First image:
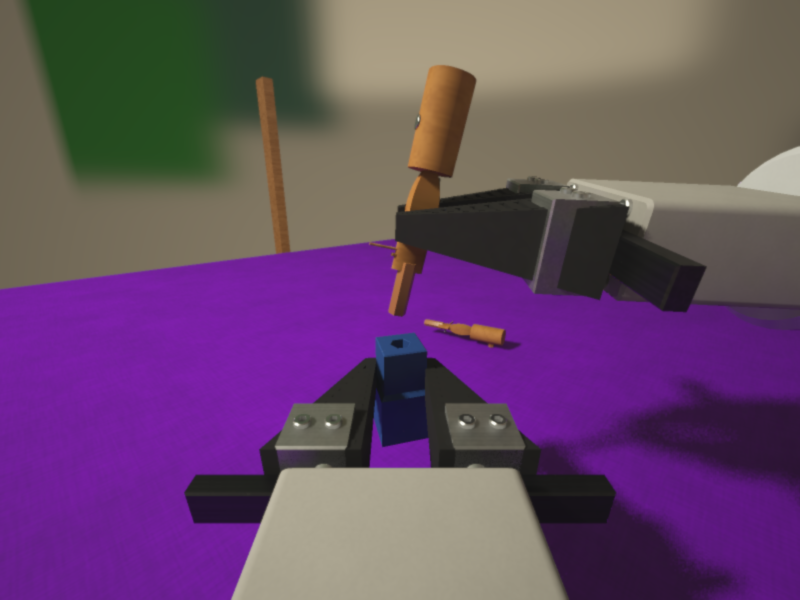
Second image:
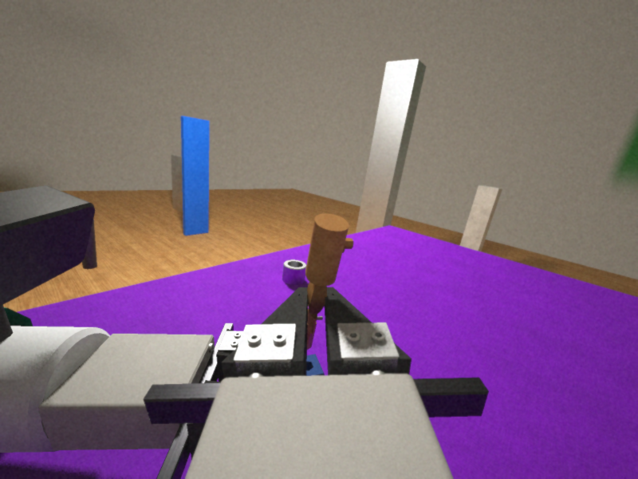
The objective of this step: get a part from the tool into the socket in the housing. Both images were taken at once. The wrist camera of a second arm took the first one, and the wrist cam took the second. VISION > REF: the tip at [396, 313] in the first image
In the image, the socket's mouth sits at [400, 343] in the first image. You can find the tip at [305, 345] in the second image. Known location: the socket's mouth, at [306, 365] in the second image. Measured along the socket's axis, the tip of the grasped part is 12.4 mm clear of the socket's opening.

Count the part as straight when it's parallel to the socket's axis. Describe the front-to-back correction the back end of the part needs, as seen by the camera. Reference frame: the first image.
Leaning toward the camera
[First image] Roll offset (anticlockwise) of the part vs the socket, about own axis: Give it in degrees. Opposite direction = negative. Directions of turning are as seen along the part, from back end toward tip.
-5
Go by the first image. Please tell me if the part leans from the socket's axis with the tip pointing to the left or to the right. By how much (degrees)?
left, 13°
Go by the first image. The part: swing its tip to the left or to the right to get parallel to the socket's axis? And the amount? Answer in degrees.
right, 13°
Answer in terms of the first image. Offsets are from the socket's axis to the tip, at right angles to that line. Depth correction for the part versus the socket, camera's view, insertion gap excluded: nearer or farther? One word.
farther
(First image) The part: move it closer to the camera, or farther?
Farther
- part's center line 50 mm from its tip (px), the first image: [431, 165]
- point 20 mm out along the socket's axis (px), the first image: [400, 292]
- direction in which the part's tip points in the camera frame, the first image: [-0.22, 0.93, 0.28]
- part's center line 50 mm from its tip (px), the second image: [321, 271]
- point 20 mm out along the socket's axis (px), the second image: [307, 335]
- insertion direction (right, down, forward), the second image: [-0.04, 0.94, 0.34]
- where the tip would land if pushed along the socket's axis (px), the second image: [305, 363]
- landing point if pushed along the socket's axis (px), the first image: [396, 344]
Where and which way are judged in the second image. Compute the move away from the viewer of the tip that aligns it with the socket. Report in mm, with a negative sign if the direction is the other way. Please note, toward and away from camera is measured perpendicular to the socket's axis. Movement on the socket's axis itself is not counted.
-1.3
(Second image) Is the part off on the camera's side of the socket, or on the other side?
the other side
